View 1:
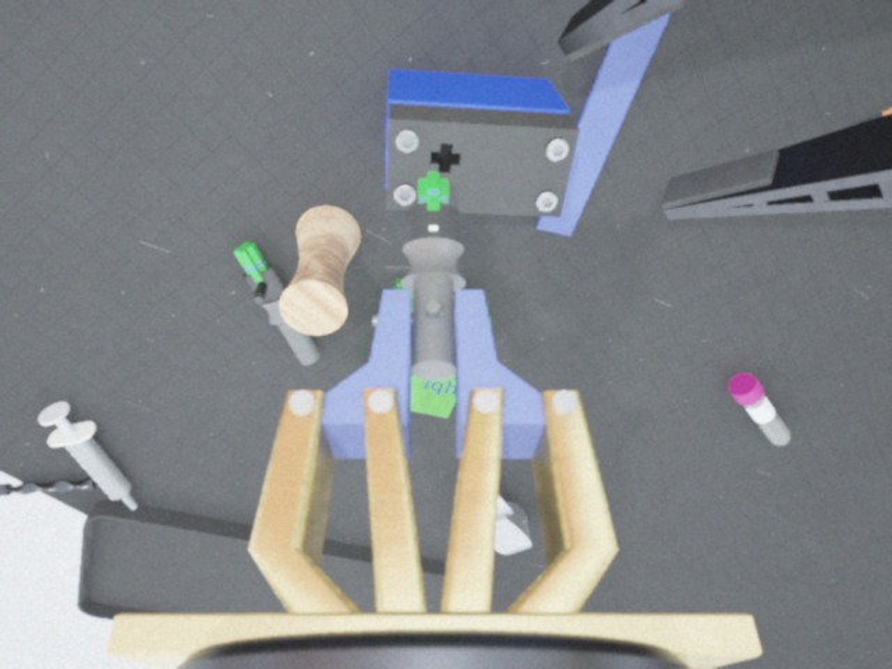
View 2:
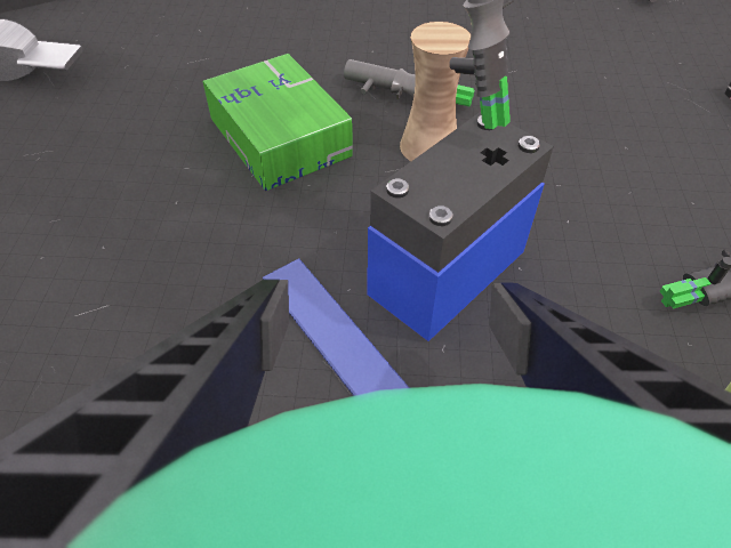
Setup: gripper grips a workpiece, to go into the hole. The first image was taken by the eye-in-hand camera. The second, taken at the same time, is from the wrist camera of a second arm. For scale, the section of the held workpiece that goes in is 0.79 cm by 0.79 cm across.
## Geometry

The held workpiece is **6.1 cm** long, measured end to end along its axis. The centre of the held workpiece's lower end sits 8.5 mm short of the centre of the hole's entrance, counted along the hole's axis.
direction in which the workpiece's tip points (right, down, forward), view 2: [0.21, 0.78, 0.60]
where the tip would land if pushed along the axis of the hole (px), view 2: [491, 145]
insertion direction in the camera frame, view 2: [0.00, 0.63, 0.78]
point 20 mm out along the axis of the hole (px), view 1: [449, 188]

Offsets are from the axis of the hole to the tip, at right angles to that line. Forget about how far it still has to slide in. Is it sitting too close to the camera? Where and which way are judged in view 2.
No

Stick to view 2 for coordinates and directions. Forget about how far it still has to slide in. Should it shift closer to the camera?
Yes
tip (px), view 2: [496, 123]
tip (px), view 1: [433, 182]

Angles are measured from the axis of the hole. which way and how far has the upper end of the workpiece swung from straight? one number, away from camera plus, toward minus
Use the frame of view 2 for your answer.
+10°

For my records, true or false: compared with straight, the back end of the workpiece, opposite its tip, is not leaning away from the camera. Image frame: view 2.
False
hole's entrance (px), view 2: [494, 156]

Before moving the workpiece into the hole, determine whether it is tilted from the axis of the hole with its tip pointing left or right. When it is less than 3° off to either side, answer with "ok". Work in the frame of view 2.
right

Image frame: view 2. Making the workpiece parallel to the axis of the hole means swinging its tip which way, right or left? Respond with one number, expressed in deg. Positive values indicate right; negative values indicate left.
-15
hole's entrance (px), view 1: [445, 158]
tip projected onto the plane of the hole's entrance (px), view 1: [432, 170]

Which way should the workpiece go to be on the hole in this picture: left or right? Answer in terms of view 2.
right

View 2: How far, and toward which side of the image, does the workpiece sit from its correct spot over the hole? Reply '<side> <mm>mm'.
left 1.6mm
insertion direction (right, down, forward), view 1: [-0.04, -0.62, 0.79]
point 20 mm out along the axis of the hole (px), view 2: [506, 100]
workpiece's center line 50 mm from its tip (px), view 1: [433, 330]
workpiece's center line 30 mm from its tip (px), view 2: [487, 20]
